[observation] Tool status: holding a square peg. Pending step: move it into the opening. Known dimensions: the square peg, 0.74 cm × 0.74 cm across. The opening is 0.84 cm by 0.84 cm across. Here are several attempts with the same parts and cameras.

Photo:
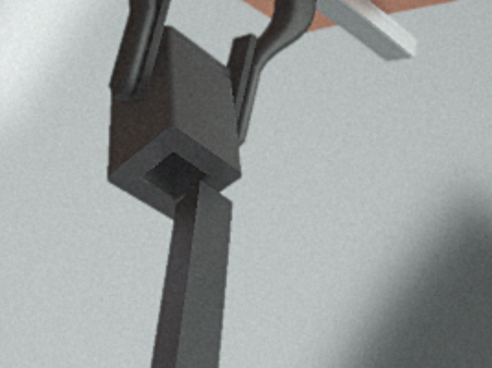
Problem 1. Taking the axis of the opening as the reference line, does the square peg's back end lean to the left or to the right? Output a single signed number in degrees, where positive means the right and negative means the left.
-6.9
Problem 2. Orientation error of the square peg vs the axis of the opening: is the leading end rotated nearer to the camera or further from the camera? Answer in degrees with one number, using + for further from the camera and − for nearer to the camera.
7.1
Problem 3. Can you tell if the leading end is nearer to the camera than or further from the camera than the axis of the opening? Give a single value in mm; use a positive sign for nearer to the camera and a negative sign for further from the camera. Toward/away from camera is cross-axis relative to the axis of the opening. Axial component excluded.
-5.0

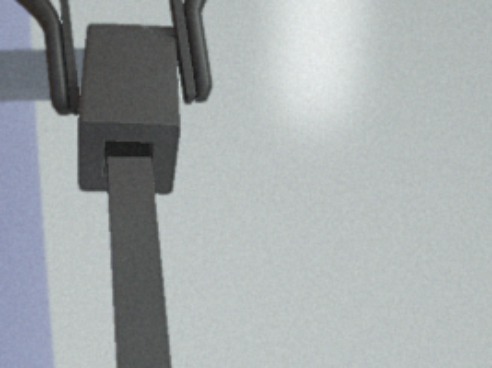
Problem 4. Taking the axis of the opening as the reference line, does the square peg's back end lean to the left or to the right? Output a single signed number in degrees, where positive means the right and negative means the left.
3.7
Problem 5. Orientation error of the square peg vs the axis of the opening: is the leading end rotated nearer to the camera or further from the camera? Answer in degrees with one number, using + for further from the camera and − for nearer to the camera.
-0.1
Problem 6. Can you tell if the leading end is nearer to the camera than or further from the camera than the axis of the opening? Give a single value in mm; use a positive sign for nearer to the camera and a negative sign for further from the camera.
1.3

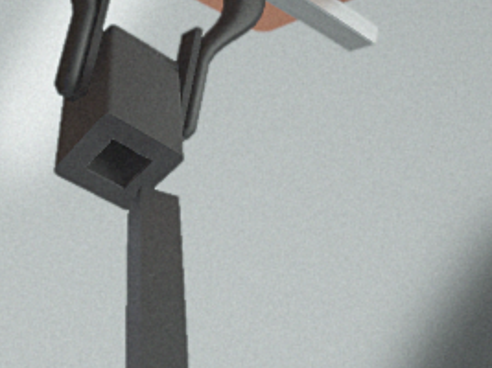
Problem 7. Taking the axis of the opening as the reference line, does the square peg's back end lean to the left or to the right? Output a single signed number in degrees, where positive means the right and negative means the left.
0.1
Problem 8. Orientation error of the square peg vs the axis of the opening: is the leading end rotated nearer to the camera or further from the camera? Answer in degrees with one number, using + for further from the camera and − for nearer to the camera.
4.6
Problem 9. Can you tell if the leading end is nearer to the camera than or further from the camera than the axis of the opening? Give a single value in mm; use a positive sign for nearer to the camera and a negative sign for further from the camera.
-5.0

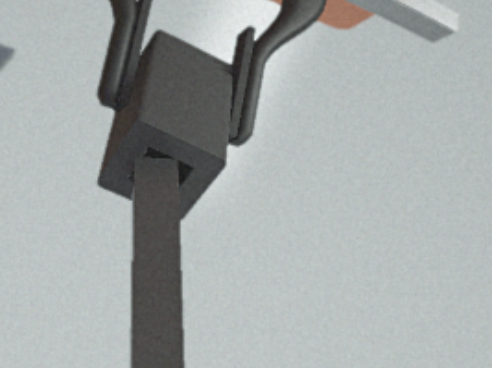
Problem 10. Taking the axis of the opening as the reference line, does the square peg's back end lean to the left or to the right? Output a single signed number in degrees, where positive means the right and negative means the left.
7.3
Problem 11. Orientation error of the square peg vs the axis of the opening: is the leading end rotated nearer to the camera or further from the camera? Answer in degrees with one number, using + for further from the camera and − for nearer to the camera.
-3.1
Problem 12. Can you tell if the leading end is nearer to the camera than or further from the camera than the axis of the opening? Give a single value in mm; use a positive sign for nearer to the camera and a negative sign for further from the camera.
0.9

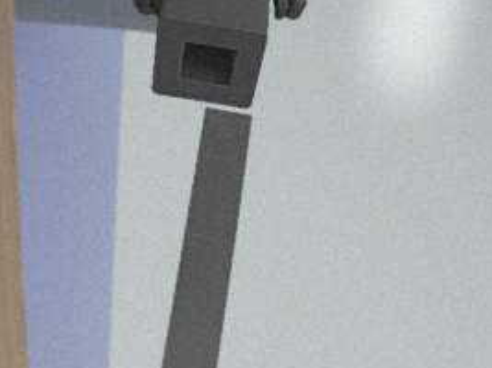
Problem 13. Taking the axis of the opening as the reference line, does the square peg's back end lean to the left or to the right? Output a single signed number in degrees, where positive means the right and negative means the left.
-0.9
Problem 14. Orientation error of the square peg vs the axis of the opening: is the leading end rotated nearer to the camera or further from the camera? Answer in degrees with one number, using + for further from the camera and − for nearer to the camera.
-9.5
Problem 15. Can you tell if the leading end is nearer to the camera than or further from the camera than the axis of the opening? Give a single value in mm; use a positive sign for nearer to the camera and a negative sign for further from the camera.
-1.2
